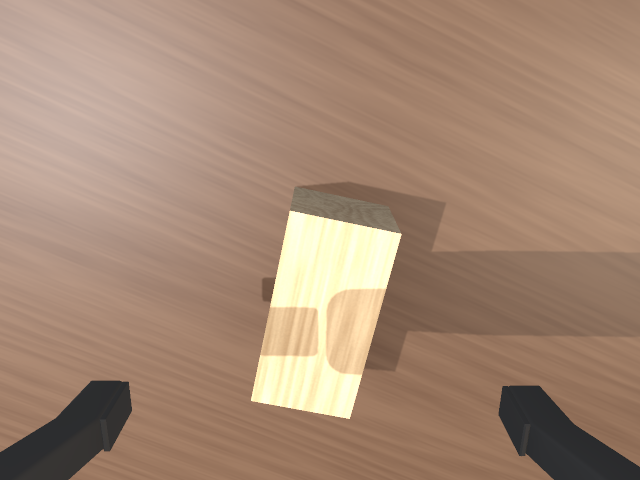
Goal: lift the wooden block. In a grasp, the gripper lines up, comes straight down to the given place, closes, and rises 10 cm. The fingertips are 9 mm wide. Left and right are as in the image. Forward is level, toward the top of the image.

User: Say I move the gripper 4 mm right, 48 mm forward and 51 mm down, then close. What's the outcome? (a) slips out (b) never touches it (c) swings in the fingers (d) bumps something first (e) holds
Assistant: b

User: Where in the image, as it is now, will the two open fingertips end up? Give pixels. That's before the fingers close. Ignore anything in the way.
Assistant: [179, 179] and [478, 183]

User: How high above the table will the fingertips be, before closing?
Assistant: 20 mm
